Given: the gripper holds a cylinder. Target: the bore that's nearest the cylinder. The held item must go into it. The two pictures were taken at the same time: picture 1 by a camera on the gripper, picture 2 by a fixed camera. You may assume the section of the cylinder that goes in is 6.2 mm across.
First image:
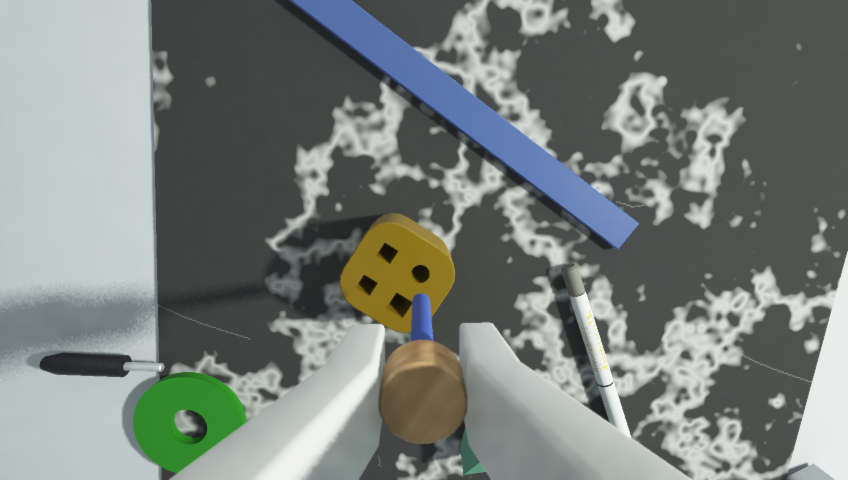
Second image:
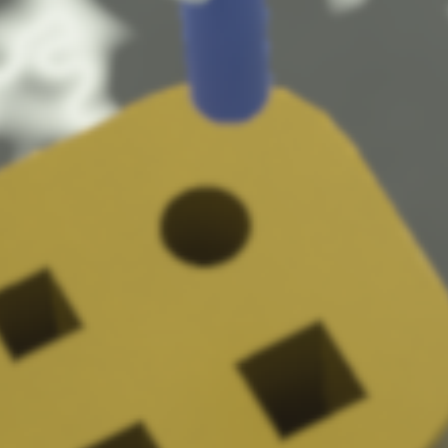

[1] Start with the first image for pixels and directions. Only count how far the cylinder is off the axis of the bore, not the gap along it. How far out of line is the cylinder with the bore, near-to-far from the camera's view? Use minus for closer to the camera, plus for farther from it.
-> +3 mm
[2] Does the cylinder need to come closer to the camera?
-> Yes.
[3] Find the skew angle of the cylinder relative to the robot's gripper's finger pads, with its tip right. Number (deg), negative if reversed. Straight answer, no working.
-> 0.0
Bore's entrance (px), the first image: (420, 273)
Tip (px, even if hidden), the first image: (420, 301)
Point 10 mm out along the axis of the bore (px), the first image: (420, 280)
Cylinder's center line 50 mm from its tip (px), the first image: (422, 369)
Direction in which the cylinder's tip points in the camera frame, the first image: [-0.01, -0.18, 0.98]
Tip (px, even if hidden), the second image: (230, 92)
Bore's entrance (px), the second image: (205, 226)
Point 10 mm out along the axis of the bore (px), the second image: (200, 167)
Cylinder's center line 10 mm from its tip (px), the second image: (225, 26)
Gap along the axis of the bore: 25 mm
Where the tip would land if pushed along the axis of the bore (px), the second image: (241, 243)
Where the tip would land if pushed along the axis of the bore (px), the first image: (420, 281)
